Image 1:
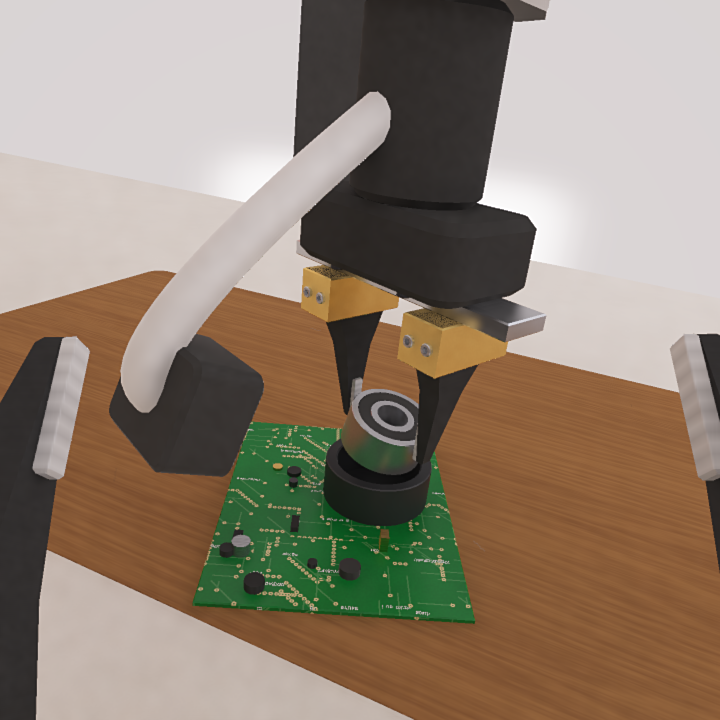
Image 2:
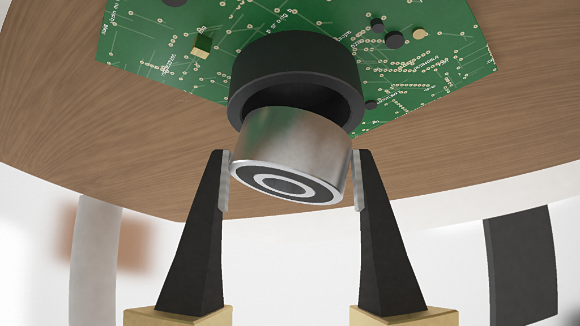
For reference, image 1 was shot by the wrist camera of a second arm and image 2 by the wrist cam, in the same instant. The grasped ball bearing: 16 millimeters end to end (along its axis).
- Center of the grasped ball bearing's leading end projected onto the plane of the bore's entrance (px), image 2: (296, 118)
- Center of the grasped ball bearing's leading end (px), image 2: (297, 138)
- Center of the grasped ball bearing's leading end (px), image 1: (380, 444)
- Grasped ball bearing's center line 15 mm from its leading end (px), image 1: (392, 416)
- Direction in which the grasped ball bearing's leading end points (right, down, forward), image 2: [0.26, -0.90, 0.35]
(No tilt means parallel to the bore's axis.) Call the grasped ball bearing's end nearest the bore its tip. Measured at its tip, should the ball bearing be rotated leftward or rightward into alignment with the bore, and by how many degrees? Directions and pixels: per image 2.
Leftward, 15.3°
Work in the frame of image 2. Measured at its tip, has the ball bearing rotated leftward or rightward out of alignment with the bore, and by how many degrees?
Rightward, 15.3°
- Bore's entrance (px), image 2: (296, 118)
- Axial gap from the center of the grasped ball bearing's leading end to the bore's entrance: 7.2 mm
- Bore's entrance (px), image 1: (379, 459)
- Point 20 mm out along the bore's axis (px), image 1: (384, 416)
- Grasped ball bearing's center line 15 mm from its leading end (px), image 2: (284, 184)
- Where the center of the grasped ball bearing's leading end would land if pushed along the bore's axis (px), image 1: (378, 459)
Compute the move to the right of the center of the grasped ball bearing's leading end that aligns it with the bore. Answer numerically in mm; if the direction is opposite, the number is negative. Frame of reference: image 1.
0.2
